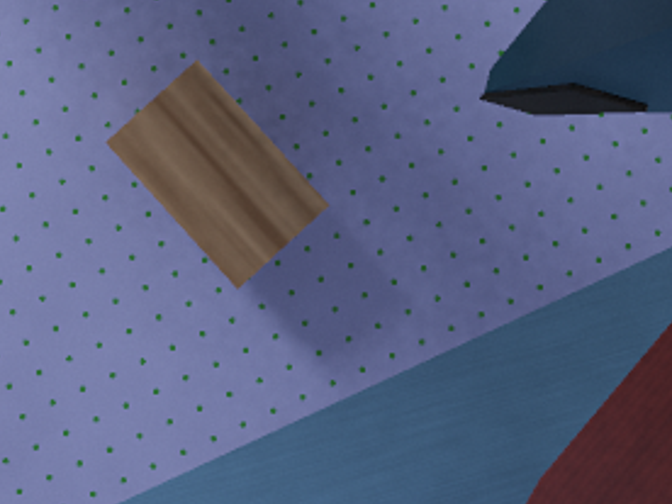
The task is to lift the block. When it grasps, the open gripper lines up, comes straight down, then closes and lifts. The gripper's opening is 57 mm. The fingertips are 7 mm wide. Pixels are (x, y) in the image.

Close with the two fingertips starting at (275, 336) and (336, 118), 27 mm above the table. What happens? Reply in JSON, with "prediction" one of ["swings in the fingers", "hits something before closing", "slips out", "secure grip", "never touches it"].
{"prediction": "slips out"}
